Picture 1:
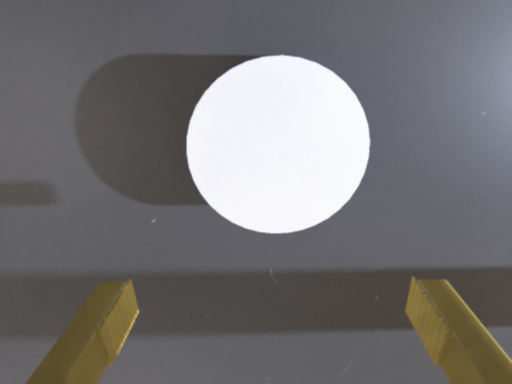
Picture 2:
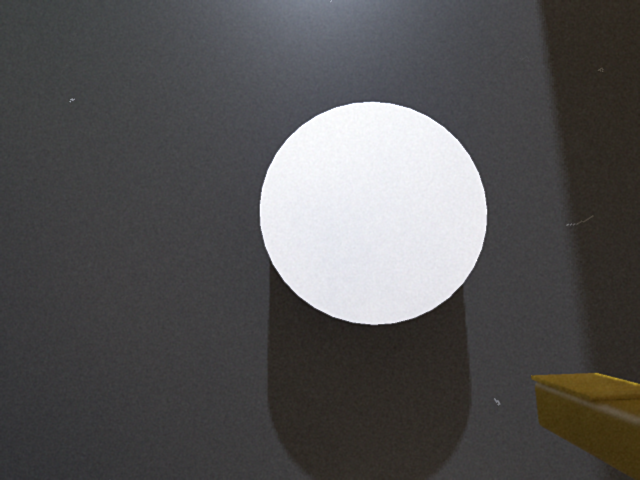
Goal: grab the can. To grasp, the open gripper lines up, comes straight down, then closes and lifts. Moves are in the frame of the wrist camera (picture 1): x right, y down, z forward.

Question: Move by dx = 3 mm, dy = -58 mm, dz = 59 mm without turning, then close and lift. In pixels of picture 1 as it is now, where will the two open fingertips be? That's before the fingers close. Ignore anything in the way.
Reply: [183, 152] and [360, 148]

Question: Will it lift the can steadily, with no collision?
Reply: Yes.
